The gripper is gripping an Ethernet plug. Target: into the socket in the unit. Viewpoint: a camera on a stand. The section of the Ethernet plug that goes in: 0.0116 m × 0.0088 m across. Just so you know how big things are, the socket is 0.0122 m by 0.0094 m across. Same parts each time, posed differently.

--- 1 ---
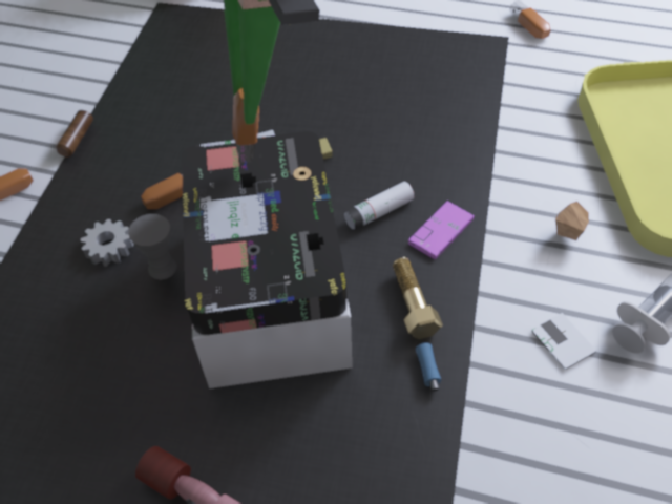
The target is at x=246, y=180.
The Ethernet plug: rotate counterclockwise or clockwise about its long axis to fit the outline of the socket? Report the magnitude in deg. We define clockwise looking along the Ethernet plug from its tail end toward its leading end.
Clockwise, 8 degrees
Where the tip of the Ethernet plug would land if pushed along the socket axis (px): x=246, y=169

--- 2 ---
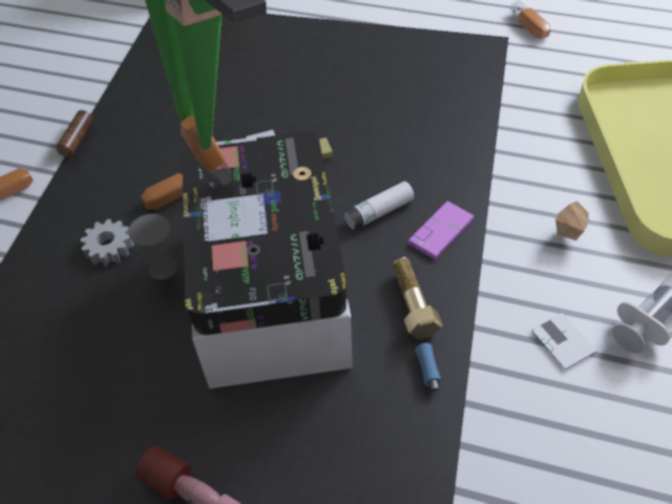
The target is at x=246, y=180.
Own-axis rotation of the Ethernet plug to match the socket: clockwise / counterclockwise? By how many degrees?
Clockwise, 29 degrees
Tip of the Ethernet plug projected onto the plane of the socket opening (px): x=224, y=184
